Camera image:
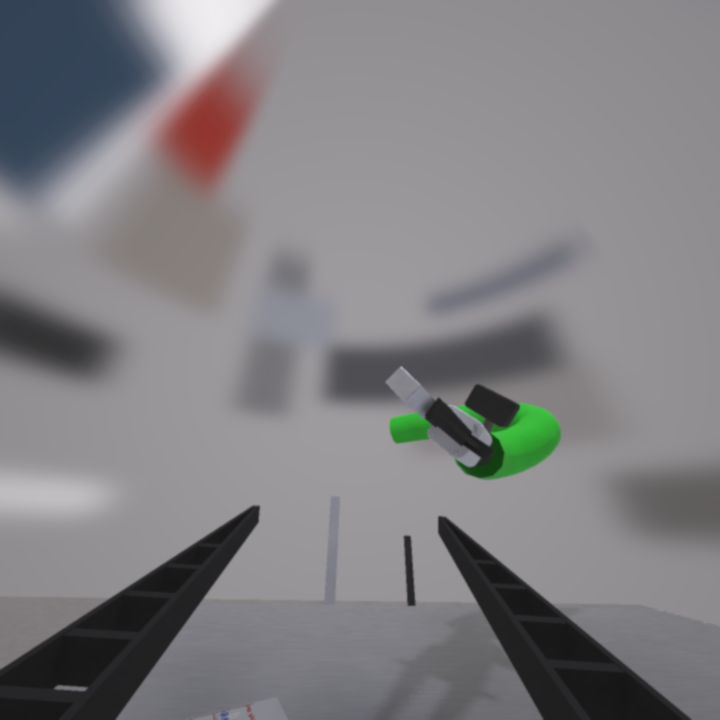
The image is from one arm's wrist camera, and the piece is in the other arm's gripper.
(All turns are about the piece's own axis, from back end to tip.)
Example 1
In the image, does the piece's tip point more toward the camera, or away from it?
Toward
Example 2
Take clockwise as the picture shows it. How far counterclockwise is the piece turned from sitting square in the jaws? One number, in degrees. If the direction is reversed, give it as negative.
-10
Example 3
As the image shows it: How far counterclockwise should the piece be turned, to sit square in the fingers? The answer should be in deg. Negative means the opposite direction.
10
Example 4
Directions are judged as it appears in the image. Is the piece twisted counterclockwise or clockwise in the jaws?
Clockwise
